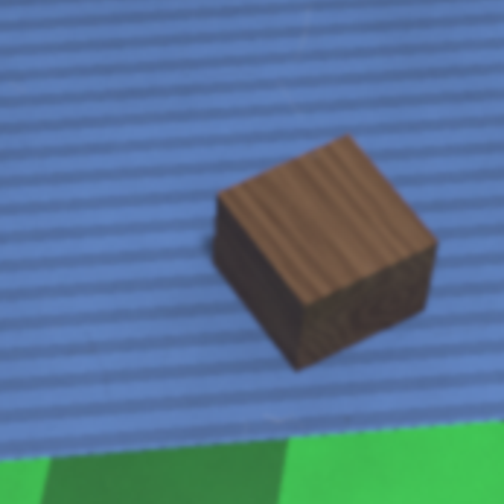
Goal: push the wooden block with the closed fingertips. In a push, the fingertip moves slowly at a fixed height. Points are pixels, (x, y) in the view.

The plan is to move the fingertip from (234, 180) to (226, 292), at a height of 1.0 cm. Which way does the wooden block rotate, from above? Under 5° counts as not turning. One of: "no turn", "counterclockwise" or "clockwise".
counterclockwise
